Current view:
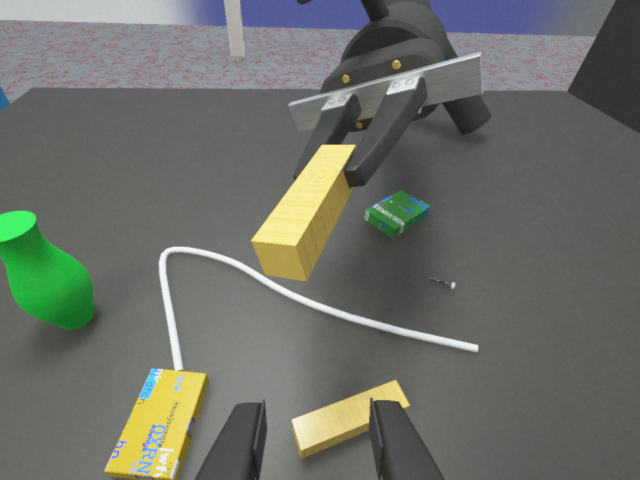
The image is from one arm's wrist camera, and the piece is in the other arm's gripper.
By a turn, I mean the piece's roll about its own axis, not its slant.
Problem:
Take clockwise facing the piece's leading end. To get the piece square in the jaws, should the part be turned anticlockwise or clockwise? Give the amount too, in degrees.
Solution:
9.4° anticlockwise
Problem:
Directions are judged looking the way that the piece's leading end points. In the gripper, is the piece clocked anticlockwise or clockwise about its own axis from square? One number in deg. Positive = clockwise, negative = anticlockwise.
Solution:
-9.4
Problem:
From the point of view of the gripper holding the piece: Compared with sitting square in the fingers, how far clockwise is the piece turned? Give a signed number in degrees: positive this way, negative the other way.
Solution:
-9.4
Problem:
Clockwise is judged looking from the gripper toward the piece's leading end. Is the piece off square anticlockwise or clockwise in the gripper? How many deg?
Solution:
9.4° anticlockwise
